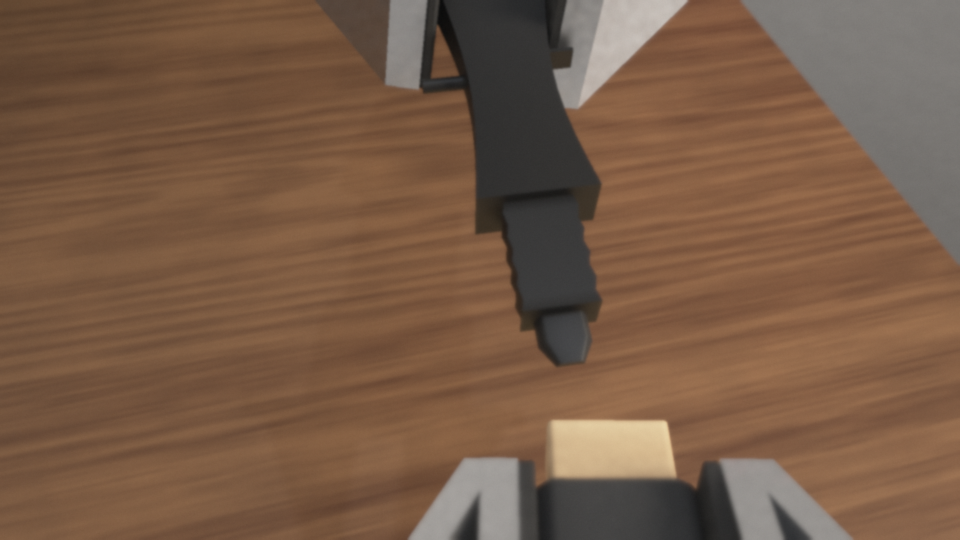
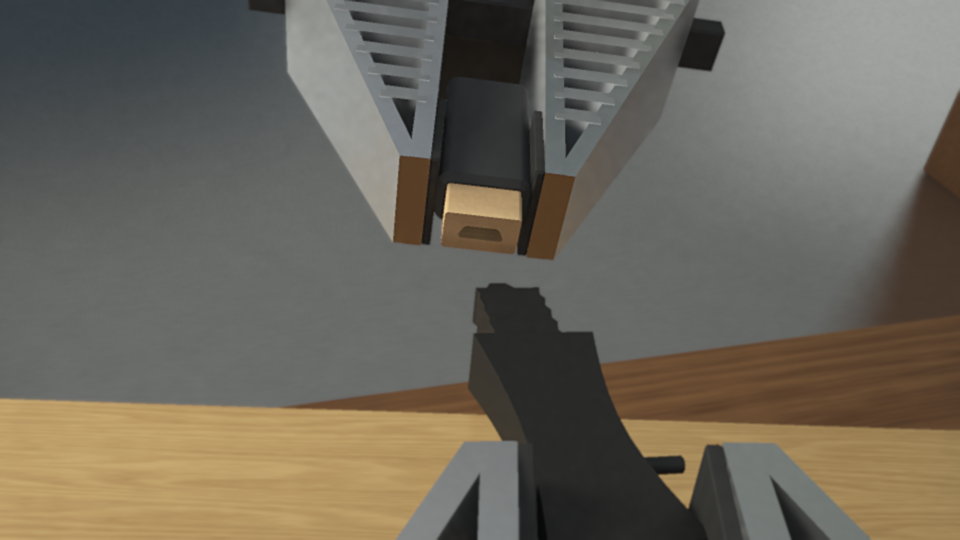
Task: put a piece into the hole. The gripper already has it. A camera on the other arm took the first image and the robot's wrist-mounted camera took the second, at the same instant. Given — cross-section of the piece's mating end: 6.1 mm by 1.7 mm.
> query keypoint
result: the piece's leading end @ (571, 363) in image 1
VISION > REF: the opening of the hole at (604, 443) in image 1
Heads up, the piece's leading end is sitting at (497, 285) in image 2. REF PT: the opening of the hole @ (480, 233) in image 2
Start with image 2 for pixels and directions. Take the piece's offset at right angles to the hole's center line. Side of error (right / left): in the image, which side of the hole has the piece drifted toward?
Right

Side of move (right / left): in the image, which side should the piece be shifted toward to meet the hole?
Left

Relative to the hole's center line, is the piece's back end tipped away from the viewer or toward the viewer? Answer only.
toward

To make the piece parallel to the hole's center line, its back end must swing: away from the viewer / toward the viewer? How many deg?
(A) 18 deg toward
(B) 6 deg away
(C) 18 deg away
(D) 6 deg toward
C

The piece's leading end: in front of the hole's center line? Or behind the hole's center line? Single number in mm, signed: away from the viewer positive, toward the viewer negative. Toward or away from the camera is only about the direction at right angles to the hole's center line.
0.4
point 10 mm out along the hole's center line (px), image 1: (596, 366)
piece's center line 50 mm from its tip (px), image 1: (495, 25)
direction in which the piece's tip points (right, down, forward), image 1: [0.16, 0.87, -0.47]
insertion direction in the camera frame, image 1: [-0.01, 0.67, -0.74]
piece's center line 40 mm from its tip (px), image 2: (576, 465)
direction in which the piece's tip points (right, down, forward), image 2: [-0.19, -0.44, 0.88]
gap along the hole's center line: 10.5 mm
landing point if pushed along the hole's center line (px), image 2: (498, 236)
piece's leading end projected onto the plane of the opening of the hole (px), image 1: (577, 443)
